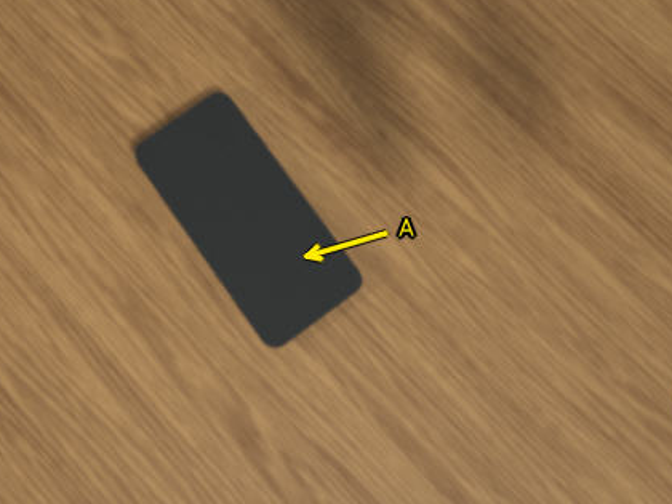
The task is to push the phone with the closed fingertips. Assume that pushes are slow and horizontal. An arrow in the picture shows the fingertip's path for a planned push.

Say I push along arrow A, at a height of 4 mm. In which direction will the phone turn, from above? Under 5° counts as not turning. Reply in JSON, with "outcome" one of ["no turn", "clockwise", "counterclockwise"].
{"outcome": "clockwise"}
